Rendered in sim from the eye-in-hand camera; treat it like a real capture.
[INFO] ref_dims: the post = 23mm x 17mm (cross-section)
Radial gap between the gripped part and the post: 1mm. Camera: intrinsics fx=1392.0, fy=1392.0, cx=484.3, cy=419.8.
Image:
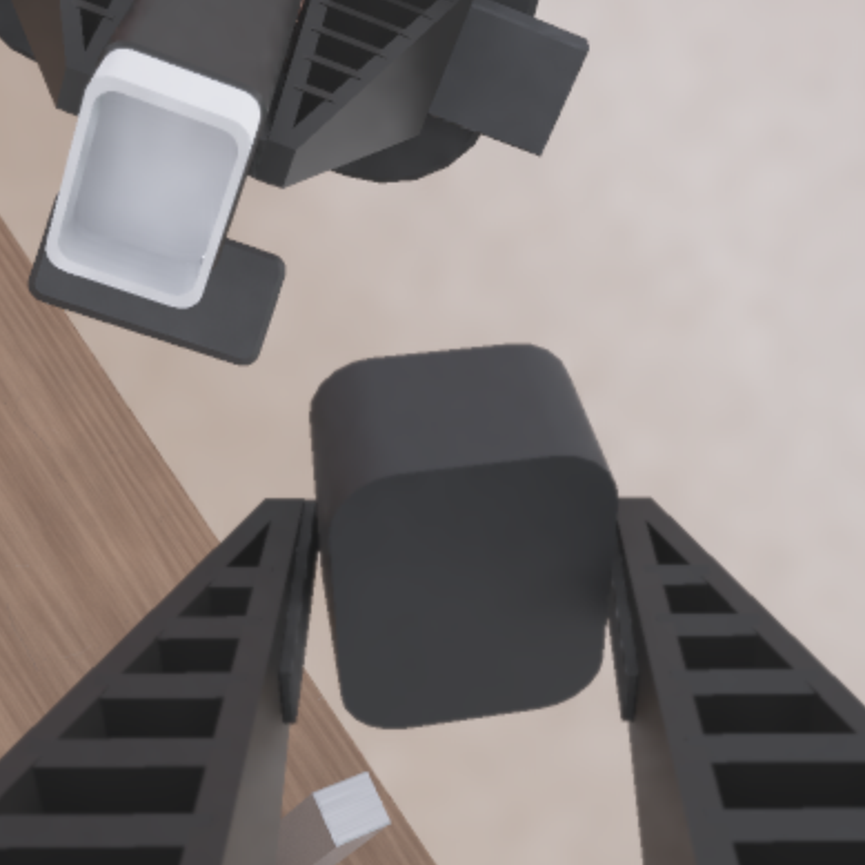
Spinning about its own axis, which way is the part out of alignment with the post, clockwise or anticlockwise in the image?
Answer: It's out anticlockwise.
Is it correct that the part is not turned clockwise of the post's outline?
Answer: Yes
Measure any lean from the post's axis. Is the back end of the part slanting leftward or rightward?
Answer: It slants rightward.
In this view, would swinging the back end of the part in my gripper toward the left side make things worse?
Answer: No
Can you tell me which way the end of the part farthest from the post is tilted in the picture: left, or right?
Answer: Right
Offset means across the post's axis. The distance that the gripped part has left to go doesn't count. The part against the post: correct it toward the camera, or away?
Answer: toward the camera
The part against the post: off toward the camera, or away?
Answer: away
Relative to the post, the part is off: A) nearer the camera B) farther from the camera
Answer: B
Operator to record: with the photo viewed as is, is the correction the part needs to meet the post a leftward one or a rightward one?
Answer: Leftward
